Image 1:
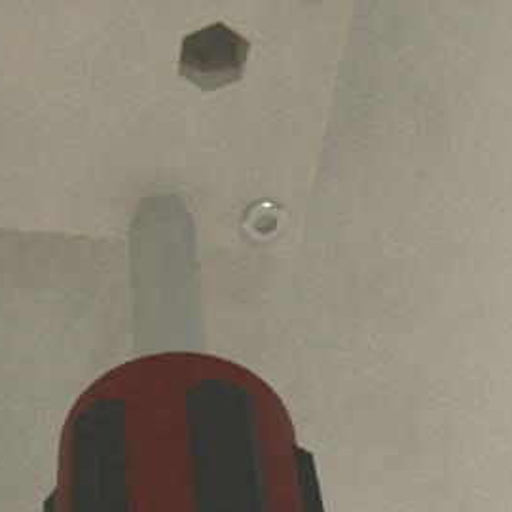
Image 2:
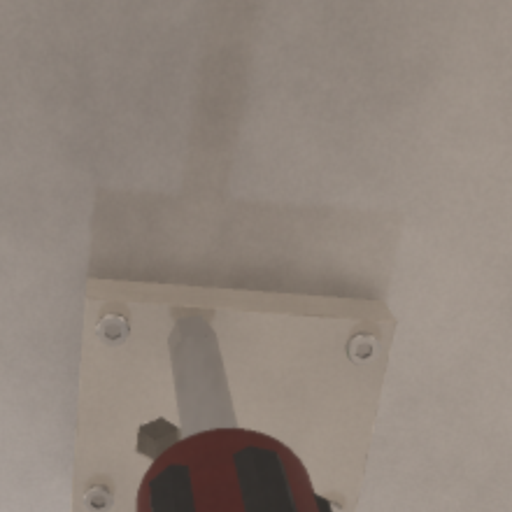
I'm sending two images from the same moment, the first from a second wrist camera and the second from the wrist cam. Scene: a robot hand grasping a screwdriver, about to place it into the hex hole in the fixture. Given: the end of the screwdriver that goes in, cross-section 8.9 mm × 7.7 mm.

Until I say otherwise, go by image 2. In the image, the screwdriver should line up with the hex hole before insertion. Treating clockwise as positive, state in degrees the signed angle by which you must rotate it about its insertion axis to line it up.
-18°
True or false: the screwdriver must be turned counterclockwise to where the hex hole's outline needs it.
True
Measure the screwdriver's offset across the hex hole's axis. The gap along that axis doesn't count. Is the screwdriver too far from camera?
No
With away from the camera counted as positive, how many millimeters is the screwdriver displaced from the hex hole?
-21 mm
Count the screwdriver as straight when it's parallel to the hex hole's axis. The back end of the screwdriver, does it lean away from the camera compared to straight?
Yes
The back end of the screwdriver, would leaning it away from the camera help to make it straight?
No
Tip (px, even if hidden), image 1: (161,219)
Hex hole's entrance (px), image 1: (213,59)
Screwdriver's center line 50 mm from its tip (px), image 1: (174,416)
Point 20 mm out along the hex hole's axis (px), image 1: (226,130)
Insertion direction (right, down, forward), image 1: [0.04, -0.63, 0.78]
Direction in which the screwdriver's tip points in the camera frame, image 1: [0.07, -0.56, 0.82]
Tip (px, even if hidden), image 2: (191,335)
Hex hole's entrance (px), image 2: (159,440)
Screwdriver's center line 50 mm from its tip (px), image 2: (218,478)
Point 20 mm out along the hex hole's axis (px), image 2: (162,488)
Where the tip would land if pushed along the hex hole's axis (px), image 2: (190,331)
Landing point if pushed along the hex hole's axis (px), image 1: (160,211)
